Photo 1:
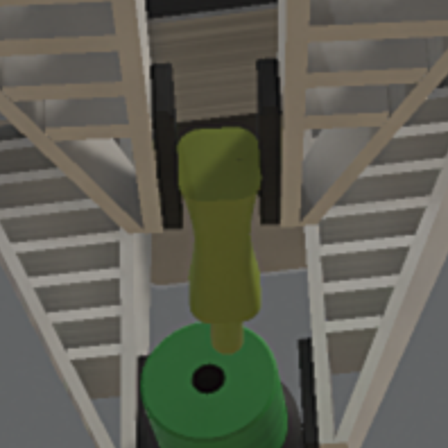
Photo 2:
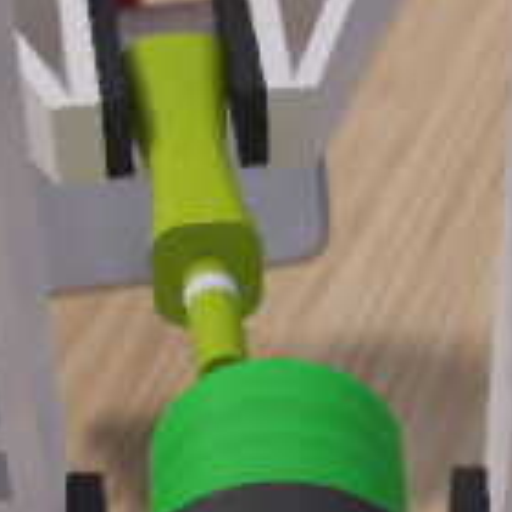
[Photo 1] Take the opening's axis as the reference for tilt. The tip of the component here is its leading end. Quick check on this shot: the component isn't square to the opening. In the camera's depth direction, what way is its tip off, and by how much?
Away from the camera, 1.7°
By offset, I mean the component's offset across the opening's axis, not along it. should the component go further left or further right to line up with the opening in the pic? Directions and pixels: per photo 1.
further left
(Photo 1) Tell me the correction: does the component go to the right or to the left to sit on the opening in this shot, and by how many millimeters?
To the left, 3.2 millimeters
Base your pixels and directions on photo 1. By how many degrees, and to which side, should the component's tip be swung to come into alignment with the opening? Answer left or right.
6.2 degrees, right
